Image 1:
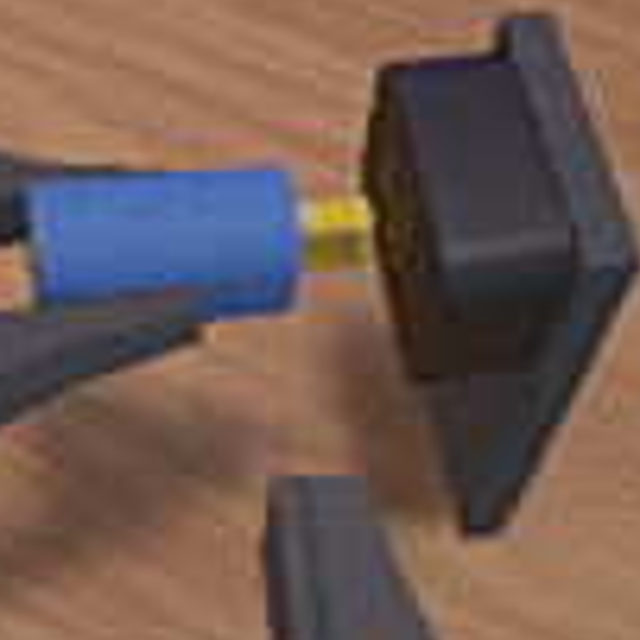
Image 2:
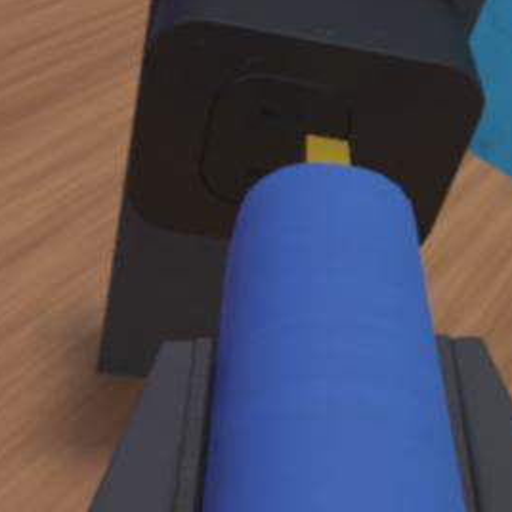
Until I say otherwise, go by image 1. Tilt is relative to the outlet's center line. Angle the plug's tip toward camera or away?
toward
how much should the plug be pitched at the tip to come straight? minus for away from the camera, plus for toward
+1.9°
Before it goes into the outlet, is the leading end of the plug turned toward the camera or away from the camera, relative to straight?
away
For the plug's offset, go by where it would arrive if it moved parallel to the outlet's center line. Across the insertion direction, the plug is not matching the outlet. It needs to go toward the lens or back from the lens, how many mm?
Back from the lens, 5.2 mm.
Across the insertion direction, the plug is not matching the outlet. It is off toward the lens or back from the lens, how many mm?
Toward the lens, 5.2 mm.
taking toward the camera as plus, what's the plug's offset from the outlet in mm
+5.2 mm
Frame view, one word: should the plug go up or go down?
up
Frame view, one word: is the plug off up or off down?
down
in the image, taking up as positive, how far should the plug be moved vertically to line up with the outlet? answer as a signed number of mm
+4.3 mm
